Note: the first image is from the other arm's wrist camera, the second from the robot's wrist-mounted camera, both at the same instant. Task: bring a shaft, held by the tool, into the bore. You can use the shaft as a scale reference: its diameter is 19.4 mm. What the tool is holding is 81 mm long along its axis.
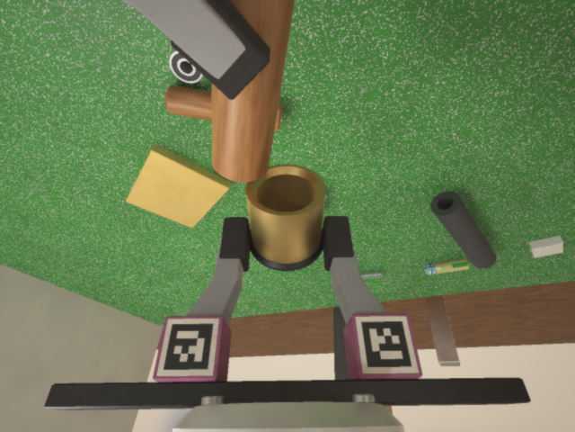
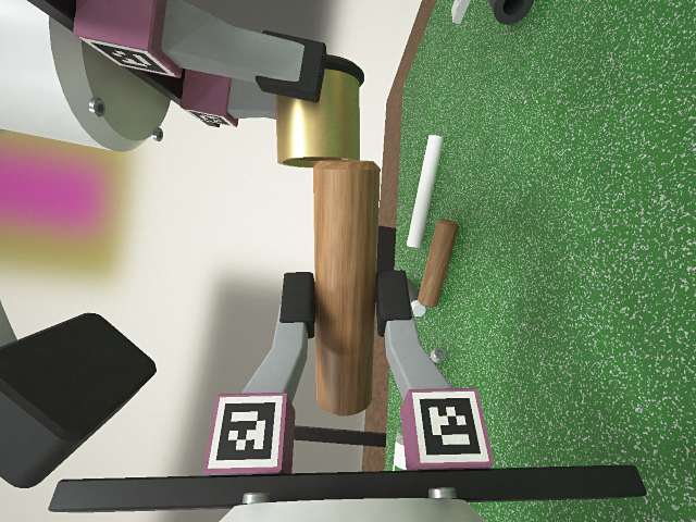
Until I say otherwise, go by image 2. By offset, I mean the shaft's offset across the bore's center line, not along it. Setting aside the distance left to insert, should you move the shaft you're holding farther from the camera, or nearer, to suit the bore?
Farther
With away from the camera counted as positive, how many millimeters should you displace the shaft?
16 mm
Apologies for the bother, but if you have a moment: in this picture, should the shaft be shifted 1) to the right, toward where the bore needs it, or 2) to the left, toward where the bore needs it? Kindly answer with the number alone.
2
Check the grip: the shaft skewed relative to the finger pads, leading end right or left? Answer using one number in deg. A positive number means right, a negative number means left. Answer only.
+2
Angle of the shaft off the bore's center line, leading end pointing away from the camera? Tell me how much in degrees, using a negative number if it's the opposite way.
-10
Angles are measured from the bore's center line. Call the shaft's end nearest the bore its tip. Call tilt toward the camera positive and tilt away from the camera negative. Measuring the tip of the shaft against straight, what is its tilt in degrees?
+10°
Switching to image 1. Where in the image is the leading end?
x=240, y=168
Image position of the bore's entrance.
x=285, y=187
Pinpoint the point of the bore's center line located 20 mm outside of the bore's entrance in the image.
x=285, y=133
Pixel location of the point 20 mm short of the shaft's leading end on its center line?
x=244, y=115
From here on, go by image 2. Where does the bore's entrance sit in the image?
x=318, y=162
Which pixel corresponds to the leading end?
x=346, y=160
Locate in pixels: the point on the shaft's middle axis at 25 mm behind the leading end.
x=345, y=245
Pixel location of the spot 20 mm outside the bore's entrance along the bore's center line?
x=319, y=224
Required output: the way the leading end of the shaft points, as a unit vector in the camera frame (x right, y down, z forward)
[0.01, -0.96, -0.29]
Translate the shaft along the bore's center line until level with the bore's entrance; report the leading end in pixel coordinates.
x=346, y=155
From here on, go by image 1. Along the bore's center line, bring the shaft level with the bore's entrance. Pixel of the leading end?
x=241, y=171
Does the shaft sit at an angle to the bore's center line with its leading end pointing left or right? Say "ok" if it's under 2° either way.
left
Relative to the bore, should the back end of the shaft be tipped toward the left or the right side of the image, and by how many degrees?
Toward the left side, 10 degrees
